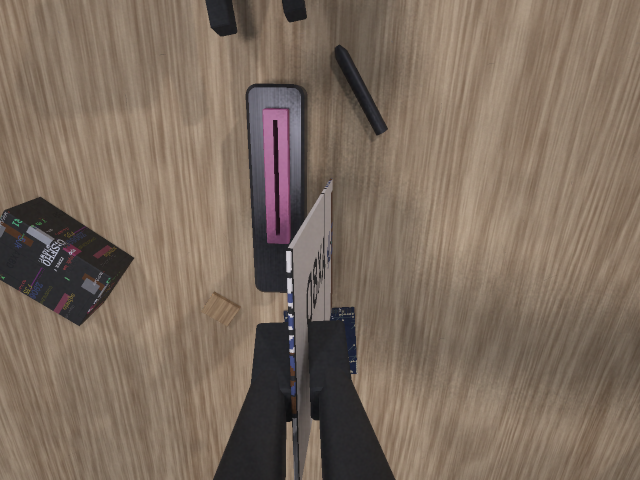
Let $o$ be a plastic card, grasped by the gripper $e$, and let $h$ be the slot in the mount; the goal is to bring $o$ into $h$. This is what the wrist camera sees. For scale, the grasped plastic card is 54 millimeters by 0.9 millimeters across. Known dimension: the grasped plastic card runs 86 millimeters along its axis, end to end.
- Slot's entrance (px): (276, 180)
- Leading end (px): (331, 246)
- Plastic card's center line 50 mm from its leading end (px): (316, 302)
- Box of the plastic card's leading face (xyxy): [330, 182, 332, 304]
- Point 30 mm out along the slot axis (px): (268, 197)
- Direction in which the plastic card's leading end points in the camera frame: [0.12, -0.30, 0.95]

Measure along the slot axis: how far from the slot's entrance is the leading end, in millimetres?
Unclear from nearly end-on: about 25 to 44 mm. A look from the side would help.
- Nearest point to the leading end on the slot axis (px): (266, 201)
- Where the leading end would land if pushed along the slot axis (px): (329, 218)

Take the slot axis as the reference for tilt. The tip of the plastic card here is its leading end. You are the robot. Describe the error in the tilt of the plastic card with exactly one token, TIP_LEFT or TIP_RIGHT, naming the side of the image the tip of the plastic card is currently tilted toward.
TIP_RIGHT

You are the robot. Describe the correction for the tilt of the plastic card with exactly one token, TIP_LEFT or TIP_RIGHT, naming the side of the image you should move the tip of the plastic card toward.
TIP_LEFT

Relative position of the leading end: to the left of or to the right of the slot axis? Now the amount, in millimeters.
Right, 28.1 mm

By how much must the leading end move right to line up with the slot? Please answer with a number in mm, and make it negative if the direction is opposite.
-28.1

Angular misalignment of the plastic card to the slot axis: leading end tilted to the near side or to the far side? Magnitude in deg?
Far side, 3°

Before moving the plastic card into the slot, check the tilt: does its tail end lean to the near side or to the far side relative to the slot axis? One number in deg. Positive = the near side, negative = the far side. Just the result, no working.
3

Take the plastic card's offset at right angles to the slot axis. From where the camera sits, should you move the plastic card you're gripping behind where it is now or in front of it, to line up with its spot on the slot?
In front
